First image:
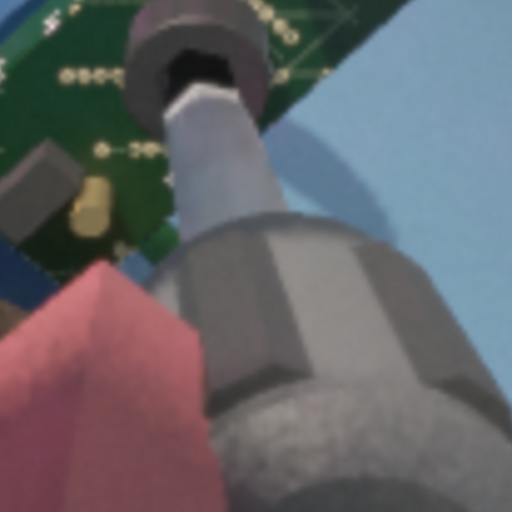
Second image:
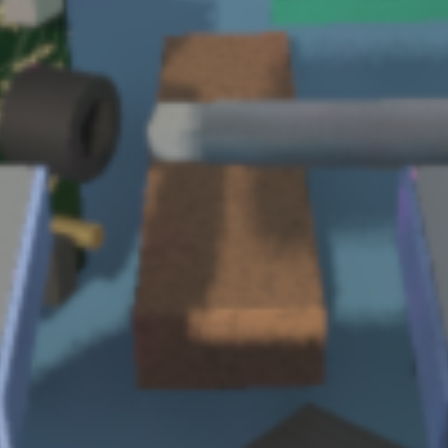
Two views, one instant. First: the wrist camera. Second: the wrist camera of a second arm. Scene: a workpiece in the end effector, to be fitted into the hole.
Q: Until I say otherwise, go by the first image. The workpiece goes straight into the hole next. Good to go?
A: No. Tilt the workpiece's rear end 3.3° left and 12.7° to the far side, pivoting on its leading end. Shift the workpiece 1 mm left. Then slide it straight in.
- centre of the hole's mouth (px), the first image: (196, 85)
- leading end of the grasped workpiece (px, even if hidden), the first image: (206, 121)
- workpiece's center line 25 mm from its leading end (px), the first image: (219, 168)
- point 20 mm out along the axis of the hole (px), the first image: (192, 155)
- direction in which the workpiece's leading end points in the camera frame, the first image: [-0.24, -0.08, 0.97]
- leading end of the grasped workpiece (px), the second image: (163, 132)
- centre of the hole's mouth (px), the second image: (96, 129)
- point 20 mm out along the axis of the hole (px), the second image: (211, 150)
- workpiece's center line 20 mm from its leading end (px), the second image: (275, 134)
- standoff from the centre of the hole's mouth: 11 mm
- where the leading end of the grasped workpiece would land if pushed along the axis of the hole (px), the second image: (98, 120)
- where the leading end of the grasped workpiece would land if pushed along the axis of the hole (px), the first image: (208, 83)
